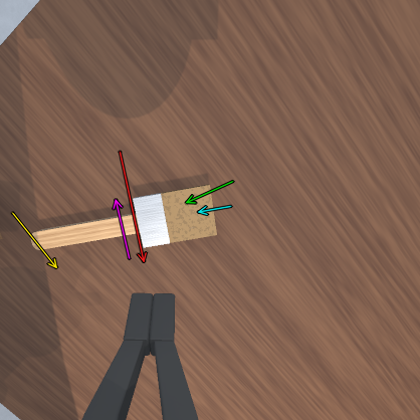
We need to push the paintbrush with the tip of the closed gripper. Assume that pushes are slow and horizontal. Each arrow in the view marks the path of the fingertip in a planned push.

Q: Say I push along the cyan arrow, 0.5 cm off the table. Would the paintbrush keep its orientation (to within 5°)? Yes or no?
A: Yes
